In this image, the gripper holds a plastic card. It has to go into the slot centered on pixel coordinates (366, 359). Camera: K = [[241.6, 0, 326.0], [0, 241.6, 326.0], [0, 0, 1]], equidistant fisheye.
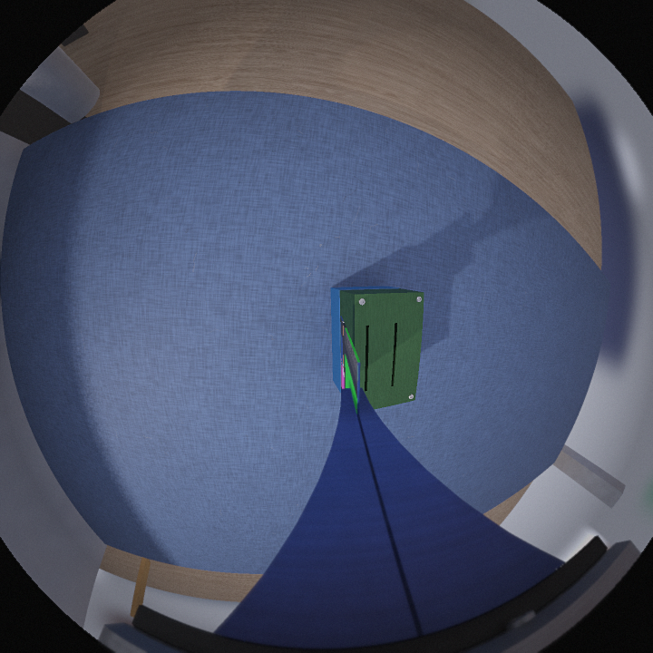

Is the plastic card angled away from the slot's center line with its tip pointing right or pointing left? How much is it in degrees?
Right, 12°
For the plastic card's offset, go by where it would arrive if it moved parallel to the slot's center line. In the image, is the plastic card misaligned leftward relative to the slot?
Yes
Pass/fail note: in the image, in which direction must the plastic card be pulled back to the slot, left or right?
Right
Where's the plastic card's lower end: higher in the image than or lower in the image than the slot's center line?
Higher
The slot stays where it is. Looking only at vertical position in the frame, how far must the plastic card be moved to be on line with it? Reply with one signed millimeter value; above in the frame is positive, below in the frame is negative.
-10 mm
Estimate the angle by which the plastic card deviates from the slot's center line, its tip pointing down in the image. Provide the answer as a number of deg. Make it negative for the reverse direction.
0
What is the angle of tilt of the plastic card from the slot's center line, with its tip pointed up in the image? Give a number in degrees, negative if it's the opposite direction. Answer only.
0
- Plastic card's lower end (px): [341, 352]
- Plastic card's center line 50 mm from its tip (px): [348, 384]
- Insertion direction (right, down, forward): [-0.23, -0.22, 0.95]
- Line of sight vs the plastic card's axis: 20°
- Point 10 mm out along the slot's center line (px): [371, 364]
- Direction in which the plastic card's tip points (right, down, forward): [-0.02, -0.23, 0.97]
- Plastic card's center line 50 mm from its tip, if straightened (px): [367, 382]
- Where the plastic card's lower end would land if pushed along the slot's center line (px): [339, 350]
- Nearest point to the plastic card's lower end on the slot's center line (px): [369, 362]
